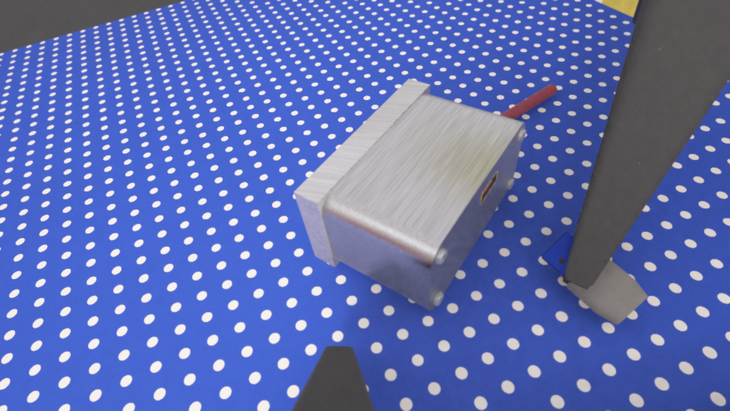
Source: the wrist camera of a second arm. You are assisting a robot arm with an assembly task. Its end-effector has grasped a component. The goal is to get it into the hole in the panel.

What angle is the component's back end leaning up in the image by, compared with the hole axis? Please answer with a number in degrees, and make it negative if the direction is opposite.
-19
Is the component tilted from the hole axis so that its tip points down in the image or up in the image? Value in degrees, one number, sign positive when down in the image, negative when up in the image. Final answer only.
-19
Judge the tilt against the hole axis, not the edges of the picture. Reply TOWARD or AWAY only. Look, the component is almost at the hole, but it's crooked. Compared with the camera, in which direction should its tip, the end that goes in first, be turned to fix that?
TOWARD
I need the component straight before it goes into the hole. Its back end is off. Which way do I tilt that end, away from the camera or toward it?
Away from the camera.
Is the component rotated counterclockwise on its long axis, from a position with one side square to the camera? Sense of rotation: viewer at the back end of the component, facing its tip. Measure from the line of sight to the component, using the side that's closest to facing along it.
No
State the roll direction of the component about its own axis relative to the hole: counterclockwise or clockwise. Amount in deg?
Counterclockwise, 30°
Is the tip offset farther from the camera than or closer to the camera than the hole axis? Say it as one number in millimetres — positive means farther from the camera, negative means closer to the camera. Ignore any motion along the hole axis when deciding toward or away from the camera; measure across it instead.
11.4
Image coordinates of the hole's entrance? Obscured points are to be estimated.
(488, 187)
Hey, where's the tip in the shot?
(553, 244)
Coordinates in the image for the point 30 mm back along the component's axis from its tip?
(630, 309)
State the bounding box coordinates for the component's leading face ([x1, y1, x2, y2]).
[541, 231, 566, 257]
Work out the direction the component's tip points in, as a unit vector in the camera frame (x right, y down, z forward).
[-0.62, -0.65, 0.45]
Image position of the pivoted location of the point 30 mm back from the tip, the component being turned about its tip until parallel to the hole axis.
(648, 284)
